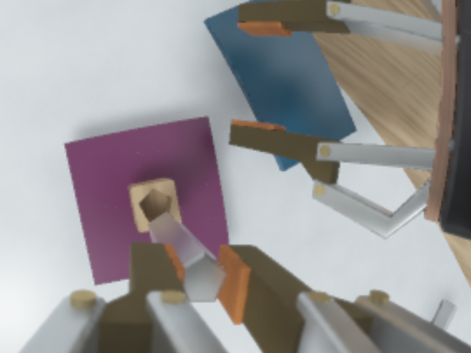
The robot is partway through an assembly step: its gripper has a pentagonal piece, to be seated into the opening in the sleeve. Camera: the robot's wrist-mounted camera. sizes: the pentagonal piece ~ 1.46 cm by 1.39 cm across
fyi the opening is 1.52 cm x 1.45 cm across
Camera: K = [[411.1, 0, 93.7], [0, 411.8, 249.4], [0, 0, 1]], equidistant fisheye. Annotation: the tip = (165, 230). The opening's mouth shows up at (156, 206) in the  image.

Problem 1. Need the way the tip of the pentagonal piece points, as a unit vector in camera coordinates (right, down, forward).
[0.01, -0.26, 0.97]
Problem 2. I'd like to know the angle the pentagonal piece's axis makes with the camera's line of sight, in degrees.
15 degrees
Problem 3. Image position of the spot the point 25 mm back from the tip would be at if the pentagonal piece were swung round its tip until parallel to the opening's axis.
(175, 243)
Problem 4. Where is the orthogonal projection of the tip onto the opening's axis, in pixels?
(162, 211)
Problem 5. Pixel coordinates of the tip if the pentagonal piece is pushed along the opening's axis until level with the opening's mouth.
(158, 222)
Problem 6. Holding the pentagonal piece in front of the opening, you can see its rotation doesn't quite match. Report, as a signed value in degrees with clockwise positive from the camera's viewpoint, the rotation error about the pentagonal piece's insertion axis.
+13 degrees
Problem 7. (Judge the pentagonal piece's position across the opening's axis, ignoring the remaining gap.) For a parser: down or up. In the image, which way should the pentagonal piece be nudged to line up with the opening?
up
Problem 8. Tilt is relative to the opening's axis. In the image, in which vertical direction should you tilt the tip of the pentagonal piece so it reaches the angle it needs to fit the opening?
Down
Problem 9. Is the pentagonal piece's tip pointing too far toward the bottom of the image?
No
